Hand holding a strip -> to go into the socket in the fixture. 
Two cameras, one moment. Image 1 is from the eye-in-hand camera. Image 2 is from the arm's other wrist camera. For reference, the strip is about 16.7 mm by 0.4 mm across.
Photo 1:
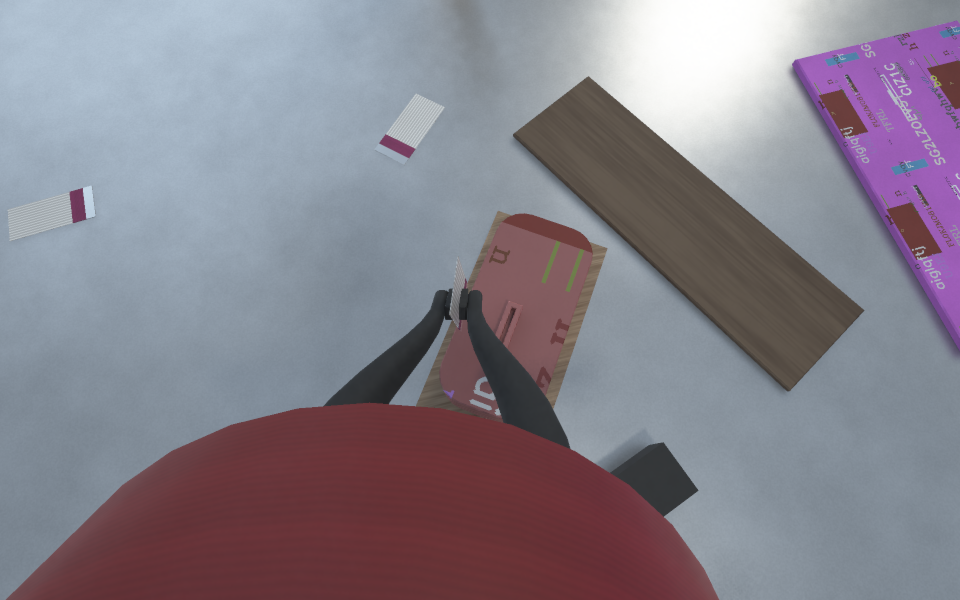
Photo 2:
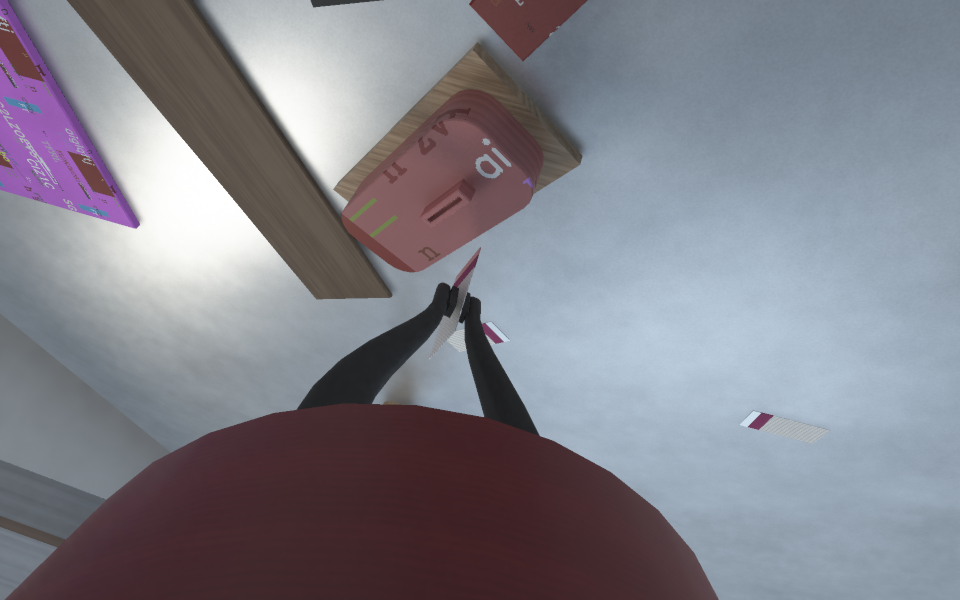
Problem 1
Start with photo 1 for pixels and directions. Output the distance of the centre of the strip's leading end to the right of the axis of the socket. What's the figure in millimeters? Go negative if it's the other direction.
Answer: -14.8

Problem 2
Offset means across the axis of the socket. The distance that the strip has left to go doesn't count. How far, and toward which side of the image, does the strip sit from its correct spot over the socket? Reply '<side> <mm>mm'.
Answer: left 14.8mm

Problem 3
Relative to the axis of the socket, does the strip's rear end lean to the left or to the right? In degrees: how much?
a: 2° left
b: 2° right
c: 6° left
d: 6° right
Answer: a

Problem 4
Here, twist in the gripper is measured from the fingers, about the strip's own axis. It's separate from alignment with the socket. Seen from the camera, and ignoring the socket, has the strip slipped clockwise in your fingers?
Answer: Yes

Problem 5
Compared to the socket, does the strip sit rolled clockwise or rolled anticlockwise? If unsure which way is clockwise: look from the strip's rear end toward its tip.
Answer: Anticlockwise

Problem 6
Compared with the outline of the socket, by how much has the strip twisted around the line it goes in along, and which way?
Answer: Anticlockwise, 14°.

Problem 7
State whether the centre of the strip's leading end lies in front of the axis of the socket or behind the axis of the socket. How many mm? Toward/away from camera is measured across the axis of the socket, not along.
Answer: Behind, 4.6 mm

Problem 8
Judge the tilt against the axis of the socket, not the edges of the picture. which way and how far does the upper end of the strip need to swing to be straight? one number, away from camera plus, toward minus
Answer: +8°

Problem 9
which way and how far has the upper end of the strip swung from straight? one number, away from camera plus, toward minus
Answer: -8°

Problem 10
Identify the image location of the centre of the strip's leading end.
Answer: [463, 307]

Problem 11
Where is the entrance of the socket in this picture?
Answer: [505, 329]

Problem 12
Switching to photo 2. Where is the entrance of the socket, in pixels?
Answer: [444, 210]

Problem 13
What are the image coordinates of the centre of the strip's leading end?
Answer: [468, 262]

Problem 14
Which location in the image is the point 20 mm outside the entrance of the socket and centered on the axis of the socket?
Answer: [424, 251]

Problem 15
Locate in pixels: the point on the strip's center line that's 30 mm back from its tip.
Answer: [447, 327]

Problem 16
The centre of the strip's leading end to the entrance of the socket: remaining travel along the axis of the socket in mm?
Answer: 12.2 mm

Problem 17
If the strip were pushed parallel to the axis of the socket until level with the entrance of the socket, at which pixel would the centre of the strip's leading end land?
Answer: [478, 237]

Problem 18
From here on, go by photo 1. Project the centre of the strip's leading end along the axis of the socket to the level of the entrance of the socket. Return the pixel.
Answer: [465, 317]
